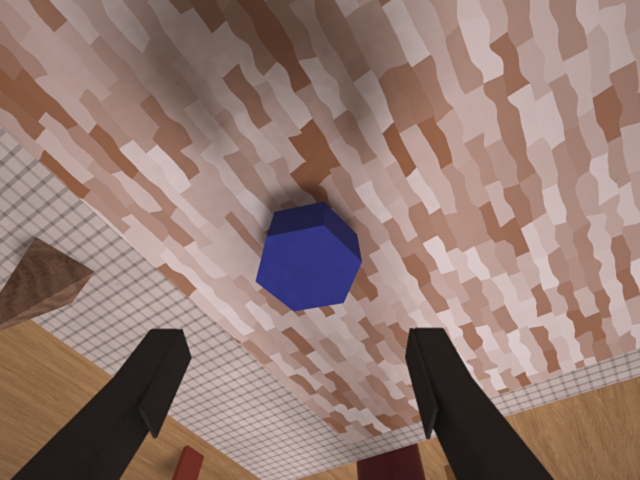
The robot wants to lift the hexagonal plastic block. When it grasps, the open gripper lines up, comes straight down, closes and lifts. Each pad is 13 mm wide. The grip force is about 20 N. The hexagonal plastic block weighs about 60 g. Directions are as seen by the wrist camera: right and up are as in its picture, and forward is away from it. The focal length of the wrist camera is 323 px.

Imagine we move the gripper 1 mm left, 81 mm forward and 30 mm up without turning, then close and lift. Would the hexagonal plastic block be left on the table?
No.

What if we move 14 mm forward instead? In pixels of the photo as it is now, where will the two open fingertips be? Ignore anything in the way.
[204, 330] and [396, 329]

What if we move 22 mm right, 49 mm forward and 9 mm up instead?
[278, 291] and [426, 290]

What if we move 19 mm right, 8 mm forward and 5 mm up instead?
[252, 320] and [456, 319]

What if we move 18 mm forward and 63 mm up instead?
[207, 158] and [393, 155]

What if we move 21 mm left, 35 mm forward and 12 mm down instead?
[171, 344] and [334, 344]
